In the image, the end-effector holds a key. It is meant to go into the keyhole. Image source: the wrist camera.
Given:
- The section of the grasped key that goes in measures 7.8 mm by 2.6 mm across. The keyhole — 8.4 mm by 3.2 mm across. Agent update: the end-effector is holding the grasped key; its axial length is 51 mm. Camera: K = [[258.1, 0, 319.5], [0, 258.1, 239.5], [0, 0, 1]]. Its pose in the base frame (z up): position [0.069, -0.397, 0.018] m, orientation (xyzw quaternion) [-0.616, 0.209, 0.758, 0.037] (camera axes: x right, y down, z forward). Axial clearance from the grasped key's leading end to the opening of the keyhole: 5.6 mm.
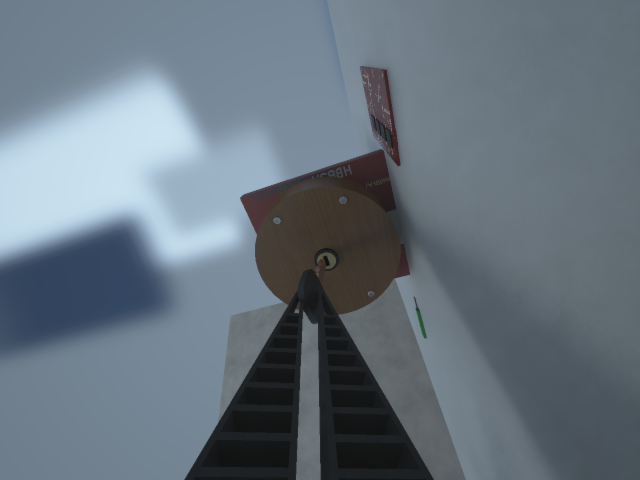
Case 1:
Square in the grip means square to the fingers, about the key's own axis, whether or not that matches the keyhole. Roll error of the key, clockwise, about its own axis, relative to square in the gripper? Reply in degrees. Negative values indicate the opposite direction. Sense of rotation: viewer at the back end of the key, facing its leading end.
-28
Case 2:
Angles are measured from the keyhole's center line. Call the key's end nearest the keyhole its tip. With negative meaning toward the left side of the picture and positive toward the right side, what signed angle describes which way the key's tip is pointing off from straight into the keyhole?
+8°
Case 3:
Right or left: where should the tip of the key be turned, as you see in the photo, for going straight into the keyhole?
left
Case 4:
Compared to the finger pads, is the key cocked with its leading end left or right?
right
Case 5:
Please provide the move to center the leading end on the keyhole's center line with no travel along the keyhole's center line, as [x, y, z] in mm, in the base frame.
[-3.1, -3.1, -1.4]
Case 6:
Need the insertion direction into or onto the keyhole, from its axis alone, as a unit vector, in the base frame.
[-0.71, 0.71, 0.00]
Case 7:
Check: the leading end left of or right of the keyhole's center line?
left
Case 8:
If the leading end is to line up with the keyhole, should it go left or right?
right
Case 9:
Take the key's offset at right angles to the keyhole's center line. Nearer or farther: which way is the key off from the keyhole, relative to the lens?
Nearer
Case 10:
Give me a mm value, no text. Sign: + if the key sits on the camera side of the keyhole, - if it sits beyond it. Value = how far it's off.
3.7
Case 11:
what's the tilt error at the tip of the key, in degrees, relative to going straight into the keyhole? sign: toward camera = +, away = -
+4°
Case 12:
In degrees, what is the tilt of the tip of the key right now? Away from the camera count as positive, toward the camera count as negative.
-4°
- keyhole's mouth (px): [326, 260]
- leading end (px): [322, 260]
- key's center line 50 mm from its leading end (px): [308, 311]
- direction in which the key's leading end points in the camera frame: [0.16, -0.48, 0.86]
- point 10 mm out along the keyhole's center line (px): [326, 268]
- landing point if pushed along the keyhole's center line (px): [322, 256]
